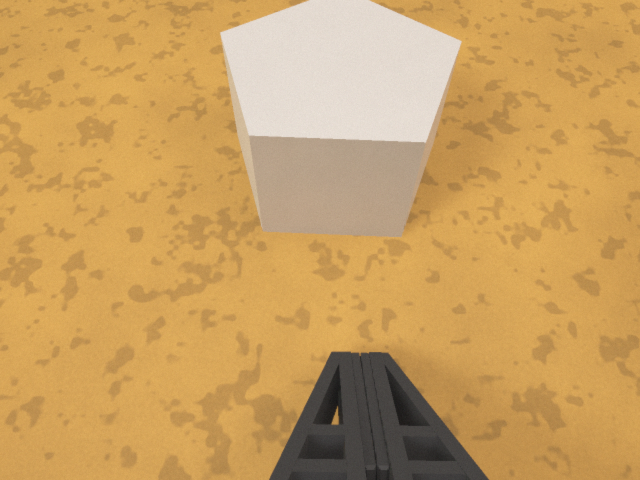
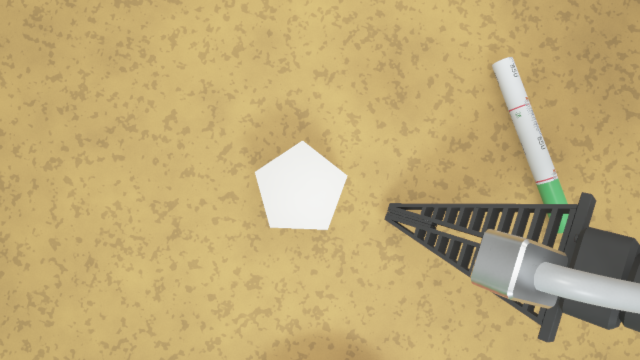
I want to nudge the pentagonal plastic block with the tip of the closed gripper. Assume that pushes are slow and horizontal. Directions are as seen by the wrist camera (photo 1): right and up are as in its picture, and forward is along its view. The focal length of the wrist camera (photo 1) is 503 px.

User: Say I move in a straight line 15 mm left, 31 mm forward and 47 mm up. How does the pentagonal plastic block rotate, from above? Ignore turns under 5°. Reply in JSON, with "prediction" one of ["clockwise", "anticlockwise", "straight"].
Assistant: {"prediction": "clockwise"}
